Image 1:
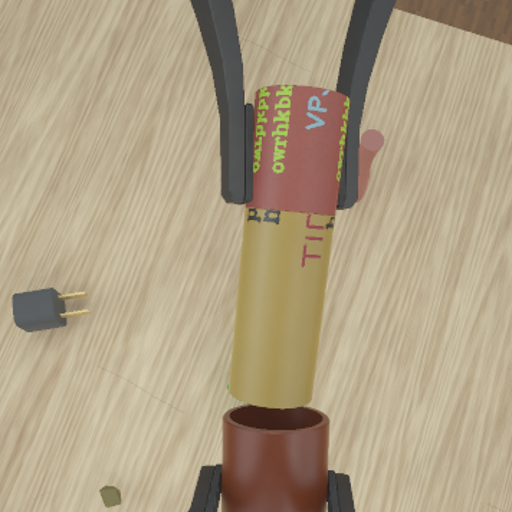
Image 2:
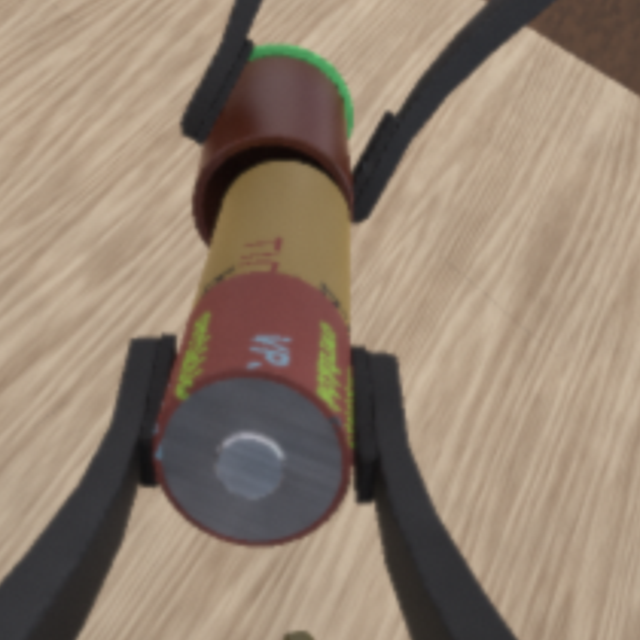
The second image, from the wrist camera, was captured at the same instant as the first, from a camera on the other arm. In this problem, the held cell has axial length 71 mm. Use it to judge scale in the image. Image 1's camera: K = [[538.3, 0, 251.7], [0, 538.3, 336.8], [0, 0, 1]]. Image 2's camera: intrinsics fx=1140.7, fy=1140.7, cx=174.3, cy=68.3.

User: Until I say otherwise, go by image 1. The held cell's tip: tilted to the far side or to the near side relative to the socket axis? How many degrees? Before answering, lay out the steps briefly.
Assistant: If it were straight, the held cell would be seen about 76° from end-on
It's seen about 71° from end-on
Its rear end leans 76 - 71 = 5° to the near side, so its tip points to the far side
Final answer: Far side, 5°
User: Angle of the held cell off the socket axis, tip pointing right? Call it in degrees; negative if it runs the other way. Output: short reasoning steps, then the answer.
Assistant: Tip at (270, 394)
50 mm back along its center line: (292, 188)
If it were straight, that would be at (275, 189)
The difference has a component of 17.3 px right
At about 4.28 px/mm, that's 17.3 / 4.28 = 4.0 mm
Its rear end leans asin(4.0 / 50) = 5° that way, so its tip points left
Final answer: -5
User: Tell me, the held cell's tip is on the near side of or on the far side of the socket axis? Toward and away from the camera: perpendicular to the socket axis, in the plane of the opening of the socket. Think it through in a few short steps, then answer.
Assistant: Image 1: tip at (270, 394), socket at (276, 416)
Image 2: tip at (284, 221), socket at (272, 209)
Let g be the gap along the axis, d the offset away from image 1's camera, and s the offset to the right in image 1
s ≈ -1.6 mm
In image 1 it looks 5.3 mm out along the axis: 0.96 g + 0.27 d = 5.3
In image 2 it looks 1.8 mm out along the axis: 0.45 g + 0.82 d - 0.36 s = 1.8
Solving: g = 6.0 mm, d = -1.8 mm
Final answer: Near side
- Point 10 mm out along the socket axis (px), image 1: (277, 377)
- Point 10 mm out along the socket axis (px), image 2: (270, 237)
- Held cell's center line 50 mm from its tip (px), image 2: (263, 368)
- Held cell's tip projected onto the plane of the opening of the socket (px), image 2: (285, 205)
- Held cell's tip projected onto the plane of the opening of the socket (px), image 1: (269, 417)
